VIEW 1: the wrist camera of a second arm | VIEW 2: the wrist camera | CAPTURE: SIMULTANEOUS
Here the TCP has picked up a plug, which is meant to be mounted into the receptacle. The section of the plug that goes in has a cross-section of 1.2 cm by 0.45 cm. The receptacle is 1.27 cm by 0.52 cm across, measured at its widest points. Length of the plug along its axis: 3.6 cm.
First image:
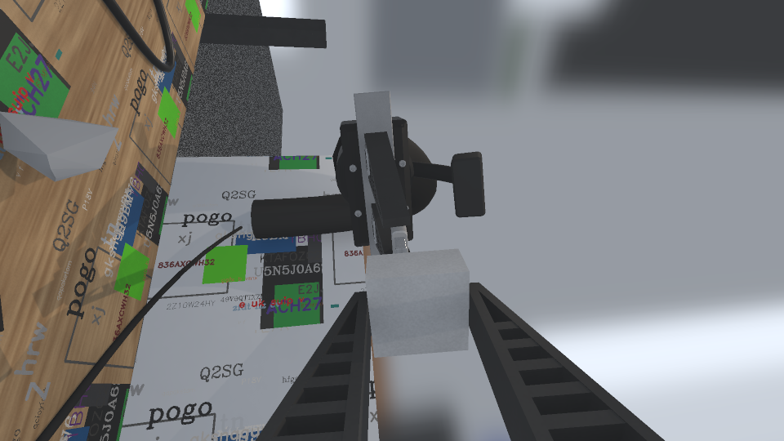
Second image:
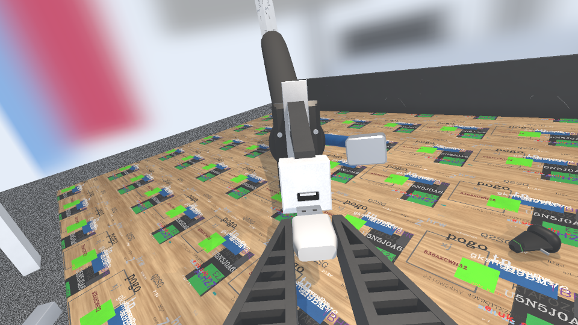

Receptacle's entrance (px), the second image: (308, 196)
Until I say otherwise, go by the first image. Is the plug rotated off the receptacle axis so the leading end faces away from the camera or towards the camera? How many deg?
0 degrees
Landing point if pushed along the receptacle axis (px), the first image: (405, 290)
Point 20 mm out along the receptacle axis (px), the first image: (397, 260)
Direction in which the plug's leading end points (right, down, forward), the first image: [0.03, 0.36, -0.93]
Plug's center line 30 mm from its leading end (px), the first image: (398, 233)
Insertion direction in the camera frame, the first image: [0.03, 0.36, -0.93]
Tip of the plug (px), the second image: (308, 209)
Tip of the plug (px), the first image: (402, 261)
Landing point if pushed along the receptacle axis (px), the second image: (305, 193)
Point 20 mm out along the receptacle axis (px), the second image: (311, 211)
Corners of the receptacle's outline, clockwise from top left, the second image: (297, 193), (318, 191), (319, 199), (297, 201)
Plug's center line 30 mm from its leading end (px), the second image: (315, 244)
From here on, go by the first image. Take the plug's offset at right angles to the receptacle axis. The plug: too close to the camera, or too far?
Too far
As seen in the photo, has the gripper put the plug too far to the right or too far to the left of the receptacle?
It has put it too far to the right.
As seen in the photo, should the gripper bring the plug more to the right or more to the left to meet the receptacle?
It should bring it more to the left.
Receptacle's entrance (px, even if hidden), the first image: (400, 286)
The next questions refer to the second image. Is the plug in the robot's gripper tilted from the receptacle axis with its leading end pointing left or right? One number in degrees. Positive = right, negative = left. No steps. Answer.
0
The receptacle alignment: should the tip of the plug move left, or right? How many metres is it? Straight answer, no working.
Right, 0.0013 m
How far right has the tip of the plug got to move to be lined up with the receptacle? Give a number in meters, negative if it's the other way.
+0.0013
